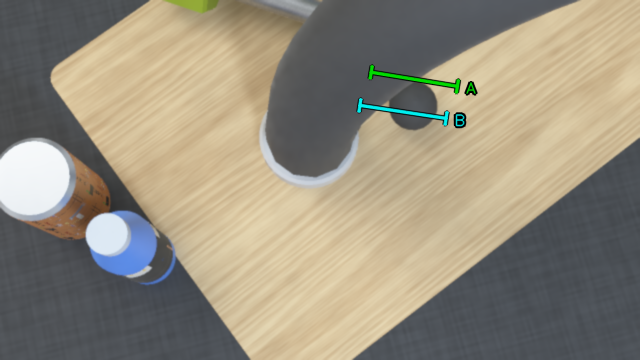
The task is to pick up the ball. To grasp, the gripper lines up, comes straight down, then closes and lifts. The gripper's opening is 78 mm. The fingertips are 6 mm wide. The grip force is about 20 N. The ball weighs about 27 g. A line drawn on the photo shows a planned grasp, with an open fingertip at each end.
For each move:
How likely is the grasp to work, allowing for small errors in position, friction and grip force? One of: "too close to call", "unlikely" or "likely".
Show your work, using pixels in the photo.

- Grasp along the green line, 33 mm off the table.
Open fingertips: (371, 72) and (457, 86)
Way in: clear.
The fingers overlap it by 1 mm from their tips.
They only catch its edge, so the first finger pushes it aside.
Answer: unlikely
